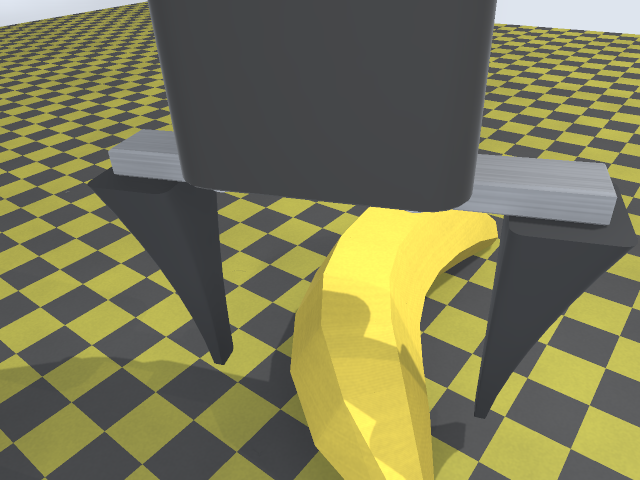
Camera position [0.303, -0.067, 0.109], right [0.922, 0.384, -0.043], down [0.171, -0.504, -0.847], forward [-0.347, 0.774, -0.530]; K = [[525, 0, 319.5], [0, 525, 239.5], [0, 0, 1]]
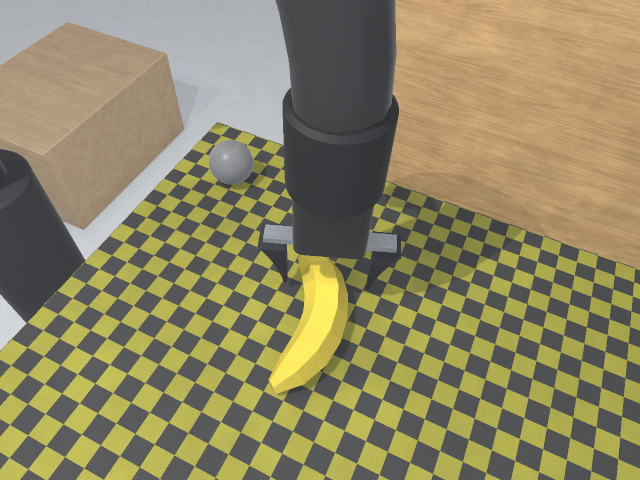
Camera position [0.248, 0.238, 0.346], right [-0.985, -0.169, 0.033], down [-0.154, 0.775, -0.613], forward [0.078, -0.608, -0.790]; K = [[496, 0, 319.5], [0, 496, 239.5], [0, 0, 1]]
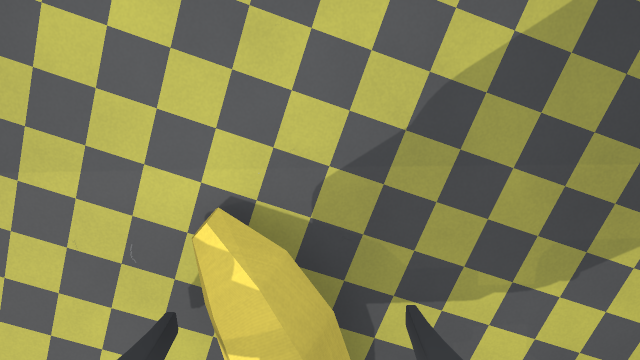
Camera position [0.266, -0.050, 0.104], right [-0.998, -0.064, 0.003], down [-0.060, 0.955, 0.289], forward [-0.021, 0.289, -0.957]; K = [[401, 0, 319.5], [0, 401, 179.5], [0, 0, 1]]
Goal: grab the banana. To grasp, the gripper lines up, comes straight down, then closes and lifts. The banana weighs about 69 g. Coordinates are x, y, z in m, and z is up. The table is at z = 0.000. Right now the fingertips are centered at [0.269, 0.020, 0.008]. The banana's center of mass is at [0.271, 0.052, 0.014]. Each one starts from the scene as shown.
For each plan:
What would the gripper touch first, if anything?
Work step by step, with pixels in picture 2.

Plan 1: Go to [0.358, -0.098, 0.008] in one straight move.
Path of the gripper's tip: [326, 282] to [255, 167]
Height above the table: 0.008 m to 0.008 m
After 0.109 m, a finger hits the ball at [231, 177].
Answer: The ball

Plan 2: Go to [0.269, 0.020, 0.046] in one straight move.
Path of the gripper's tip: [326, 282] to [328, 254]
Height above the table: 0.008 m to 0.046 m
Nothing is in the way.
Answer: Nothing

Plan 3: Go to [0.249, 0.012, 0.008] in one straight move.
Path of the gripper's tip: [326, 282] to [352, 279]
Height above the table: 0.008 m to 0.008 m
After 0.011 m, a finger hits the banana at [301, 271].
Answer: The banana

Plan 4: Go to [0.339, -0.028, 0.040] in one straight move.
Path of the gripper's tip: [326, 282] to [254, 200]
Height above the table: 0.008 m to 0.040 m
Nothing is in the way.
Answer: Nothing

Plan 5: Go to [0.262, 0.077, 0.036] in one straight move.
Path of the gripper's tip: [326, 282] to [324, 331]
Height above the table: 0.008 m to 0.036 m
Nothing is in the way.
Answer: Nothing
